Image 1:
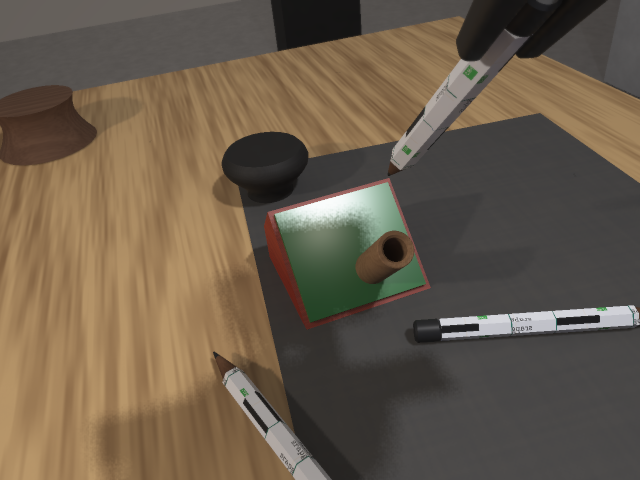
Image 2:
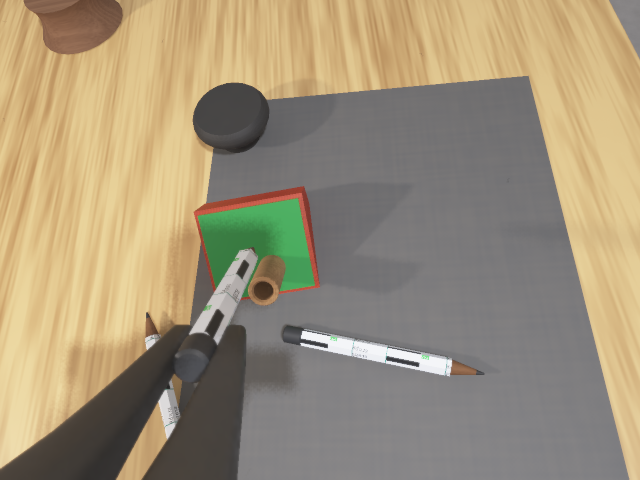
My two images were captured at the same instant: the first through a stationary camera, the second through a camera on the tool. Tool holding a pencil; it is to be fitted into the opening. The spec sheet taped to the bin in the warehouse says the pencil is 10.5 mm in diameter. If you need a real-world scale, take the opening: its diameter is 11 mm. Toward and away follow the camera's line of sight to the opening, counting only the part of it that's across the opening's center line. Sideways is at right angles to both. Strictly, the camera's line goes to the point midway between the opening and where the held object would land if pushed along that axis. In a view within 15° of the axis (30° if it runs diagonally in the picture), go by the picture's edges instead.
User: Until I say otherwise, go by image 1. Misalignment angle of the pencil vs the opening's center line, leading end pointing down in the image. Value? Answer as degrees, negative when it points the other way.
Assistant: +0.1
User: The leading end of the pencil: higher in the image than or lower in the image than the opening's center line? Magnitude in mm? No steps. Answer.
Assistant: 29 mm higher
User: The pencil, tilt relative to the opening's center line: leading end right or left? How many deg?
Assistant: 0.7° left
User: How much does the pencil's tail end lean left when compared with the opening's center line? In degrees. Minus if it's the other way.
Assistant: -0.7
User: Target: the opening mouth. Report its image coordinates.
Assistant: (395, 249)
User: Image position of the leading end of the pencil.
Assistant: (388, 174)
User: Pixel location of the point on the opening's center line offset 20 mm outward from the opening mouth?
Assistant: (410, 238)
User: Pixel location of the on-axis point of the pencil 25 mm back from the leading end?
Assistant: (407, 151)
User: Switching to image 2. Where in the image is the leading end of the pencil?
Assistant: (253, 247)
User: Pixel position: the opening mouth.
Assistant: (263, 291)
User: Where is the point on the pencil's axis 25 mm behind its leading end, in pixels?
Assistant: (245, 262)
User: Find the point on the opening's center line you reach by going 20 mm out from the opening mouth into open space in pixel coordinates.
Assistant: (258, 305)
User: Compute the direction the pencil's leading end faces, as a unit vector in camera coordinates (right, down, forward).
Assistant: [0.01, -0.26, 0.97]
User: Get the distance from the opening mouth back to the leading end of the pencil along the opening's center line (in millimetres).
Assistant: 15
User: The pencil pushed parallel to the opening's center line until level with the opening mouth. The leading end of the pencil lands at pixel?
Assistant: (257, 240)
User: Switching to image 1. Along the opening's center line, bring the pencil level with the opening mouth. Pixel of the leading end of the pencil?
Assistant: (379, 186)
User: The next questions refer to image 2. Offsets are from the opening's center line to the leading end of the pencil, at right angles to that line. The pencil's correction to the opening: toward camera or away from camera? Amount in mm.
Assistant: Away from camera, 26 mm.
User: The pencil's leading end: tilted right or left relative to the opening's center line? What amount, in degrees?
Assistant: 0.7° left
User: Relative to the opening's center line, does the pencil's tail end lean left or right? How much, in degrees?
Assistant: 0.7° right
